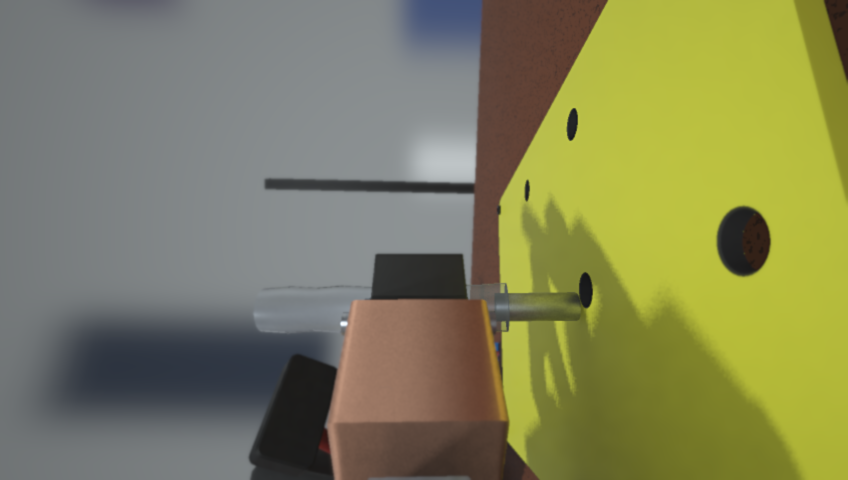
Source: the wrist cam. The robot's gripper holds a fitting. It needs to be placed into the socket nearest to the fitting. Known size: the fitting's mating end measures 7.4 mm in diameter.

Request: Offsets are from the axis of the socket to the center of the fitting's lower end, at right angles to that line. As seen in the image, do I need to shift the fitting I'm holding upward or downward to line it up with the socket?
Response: upward
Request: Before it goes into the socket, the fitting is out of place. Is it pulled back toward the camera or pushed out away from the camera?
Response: Pushed out
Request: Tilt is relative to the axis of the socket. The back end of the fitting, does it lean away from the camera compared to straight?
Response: Yes
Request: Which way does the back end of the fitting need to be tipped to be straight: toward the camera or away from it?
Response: The back end needs to be tipped toward the camera.
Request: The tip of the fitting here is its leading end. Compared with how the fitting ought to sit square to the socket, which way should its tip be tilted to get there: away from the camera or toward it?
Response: Away from the camera
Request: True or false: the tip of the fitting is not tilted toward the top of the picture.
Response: False
